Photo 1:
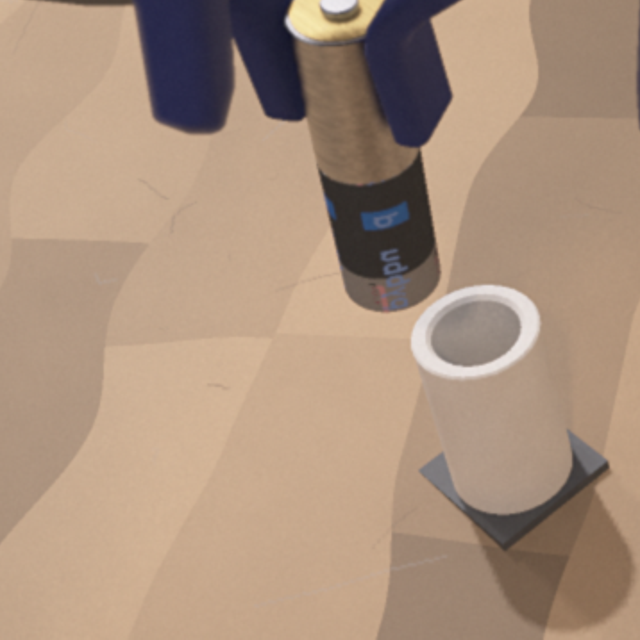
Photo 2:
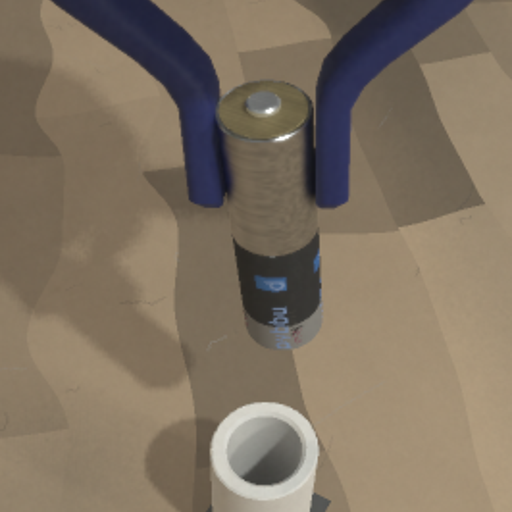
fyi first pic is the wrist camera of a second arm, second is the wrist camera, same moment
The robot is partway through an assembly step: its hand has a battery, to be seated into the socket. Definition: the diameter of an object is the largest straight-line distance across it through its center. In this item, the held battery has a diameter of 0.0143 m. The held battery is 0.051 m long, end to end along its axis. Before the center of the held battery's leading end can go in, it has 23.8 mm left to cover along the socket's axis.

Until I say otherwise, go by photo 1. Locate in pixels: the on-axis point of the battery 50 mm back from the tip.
(340, 8)
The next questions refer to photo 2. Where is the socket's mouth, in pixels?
(264, 447)
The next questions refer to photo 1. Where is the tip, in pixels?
(392, 278)
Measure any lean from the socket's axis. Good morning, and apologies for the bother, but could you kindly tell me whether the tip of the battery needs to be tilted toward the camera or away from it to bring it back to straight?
Toward
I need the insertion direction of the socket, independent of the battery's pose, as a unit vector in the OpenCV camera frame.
[0.14, 0.76, 0.64]
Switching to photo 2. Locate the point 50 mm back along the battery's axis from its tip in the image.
(263, 107)
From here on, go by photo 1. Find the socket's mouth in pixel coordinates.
(475, 329)
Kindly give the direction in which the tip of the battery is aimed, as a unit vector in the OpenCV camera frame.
[0.05, 0.73, 0.68]
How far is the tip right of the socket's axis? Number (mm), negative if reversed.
-9.8
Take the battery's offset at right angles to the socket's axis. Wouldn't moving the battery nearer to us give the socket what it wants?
No
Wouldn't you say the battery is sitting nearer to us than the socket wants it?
Yes
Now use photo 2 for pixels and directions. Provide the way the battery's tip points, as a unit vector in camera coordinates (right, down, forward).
[-0.01, 0.70, 0.72]
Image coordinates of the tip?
(284, 320)
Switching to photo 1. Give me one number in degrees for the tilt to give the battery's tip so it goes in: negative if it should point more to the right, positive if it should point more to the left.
-4°
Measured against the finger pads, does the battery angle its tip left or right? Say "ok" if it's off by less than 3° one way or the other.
ok
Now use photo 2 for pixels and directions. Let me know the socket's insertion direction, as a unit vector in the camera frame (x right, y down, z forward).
[-0.11, 0.68, 0.72]
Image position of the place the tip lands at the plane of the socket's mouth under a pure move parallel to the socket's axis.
(279, 389)
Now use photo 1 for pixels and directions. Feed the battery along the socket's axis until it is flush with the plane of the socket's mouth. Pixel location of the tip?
(426, 387)
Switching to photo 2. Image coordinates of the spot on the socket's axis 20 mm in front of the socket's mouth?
(267, 393)
